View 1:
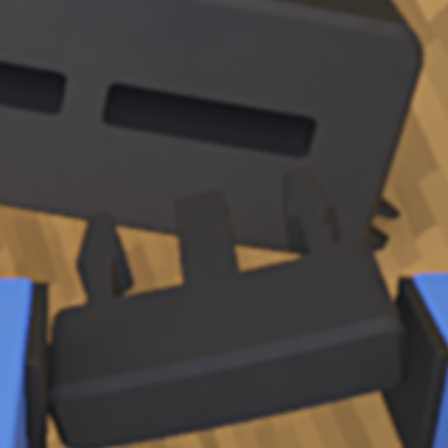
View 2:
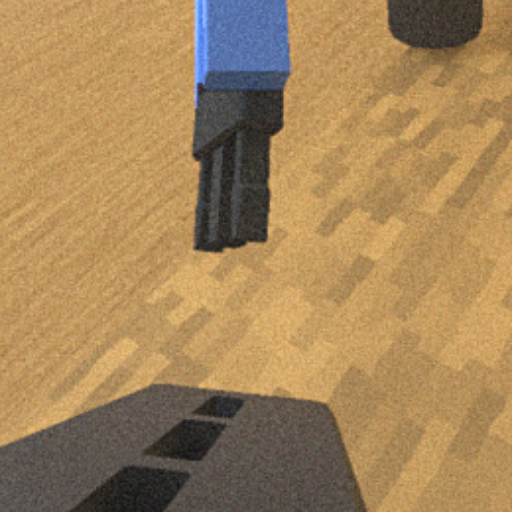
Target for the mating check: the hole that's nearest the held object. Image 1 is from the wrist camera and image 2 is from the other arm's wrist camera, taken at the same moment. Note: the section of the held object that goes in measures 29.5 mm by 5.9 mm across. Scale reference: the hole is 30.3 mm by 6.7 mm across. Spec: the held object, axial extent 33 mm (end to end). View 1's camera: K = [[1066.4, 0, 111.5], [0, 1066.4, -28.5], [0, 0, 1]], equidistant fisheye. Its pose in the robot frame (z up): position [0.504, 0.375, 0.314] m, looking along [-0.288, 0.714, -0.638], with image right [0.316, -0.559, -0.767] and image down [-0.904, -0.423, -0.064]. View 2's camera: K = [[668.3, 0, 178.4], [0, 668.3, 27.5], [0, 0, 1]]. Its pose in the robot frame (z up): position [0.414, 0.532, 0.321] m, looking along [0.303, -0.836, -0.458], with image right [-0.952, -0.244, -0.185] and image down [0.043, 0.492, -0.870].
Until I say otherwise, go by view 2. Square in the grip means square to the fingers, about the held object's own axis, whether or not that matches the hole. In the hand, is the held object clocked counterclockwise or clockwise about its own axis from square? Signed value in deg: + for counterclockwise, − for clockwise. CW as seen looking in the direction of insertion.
15
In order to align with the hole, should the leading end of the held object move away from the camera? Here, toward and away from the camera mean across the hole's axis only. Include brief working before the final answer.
View 2: leading end at (227, 246), hole at (221, 405)
View 1: leading end at (202, 212), hole at (210, 121)
Let g be the gap along the axis, d the offset away from view 2's camera, and s the offset to the right in view 2
s ≈ -0.5 mm
In view 2 it looks 26.3 mm out along the axis: 0.99 g + 0.11 d = 26.3
In view 1 it looks -2.6 mm across the axis (right is positive): 0.97 d - 0.26 s = -2.6
Solving: g = 26.9 mm, d = -2.8 mm
Answer: Yes
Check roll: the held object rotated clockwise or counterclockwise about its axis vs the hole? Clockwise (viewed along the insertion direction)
Counterclockwise
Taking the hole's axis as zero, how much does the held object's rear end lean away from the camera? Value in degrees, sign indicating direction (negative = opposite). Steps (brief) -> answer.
If it were straight, the held object would be seen about 95° from end-on
It's seen about 96° from end-on
Its rear end leans 96 - 95 = 1° away from the camera, so its leading end points towards the camera
Answer: 1
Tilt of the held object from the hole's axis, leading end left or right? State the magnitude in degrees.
0°
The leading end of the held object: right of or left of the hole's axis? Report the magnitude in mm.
0.5 mm left
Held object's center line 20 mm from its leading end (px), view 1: (217, 312)
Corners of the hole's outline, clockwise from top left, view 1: (109, 81), (319, 118), (307, 159), (100, 124)
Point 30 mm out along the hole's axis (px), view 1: (227, 232)
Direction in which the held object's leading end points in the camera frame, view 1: [0.00, -0.30, 0.95]
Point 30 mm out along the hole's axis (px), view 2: (230, 230)
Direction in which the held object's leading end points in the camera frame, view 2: [-0.09, 0.91, -0.41]
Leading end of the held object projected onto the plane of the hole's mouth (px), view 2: (218, 407)
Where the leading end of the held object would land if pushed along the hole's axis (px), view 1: (191, 116)
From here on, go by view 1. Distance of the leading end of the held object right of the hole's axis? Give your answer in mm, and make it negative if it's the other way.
-2.6
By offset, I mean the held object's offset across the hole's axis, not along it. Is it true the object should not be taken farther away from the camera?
No
